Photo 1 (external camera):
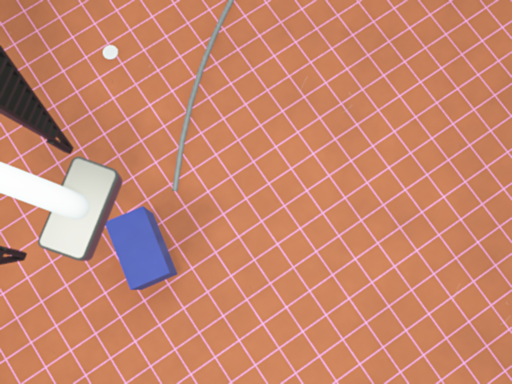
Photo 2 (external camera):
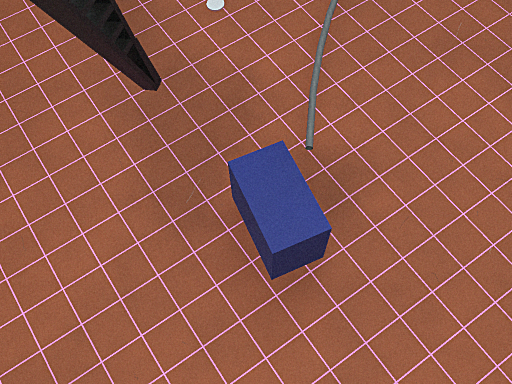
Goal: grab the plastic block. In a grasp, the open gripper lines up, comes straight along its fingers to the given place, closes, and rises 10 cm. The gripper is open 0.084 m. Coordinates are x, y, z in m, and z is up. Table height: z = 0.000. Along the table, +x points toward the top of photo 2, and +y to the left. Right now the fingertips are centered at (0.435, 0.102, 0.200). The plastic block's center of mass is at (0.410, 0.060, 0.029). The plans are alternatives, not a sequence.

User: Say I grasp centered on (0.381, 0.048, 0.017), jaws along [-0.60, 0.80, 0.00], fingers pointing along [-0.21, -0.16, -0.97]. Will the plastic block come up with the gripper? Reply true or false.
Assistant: true

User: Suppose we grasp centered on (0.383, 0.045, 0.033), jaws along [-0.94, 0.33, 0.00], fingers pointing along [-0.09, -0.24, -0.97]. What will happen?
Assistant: It slips out as the fingers close.

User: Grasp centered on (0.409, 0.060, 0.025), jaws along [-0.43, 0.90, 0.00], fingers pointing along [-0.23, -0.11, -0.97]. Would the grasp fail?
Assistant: No.
